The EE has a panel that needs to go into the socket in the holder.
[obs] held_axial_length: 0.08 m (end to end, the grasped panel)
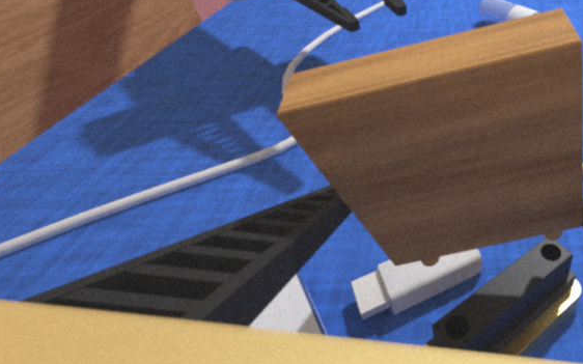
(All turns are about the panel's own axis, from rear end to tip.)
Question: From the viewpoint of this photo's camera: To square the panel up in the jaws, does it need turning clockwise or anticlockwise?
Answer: Clockwise
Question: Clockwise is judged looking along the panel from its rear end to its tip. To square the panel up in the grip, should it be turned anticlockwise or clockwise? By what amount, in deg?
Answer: Clockwise, 11 degrees
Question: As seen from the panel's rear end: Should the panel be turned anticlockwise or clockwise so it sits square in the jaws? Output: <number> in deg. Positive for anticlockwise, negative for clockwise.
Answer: -11
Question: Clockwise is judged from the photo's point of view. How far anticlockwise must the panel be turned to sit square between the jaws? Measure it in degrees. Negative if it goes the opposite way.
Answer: -11
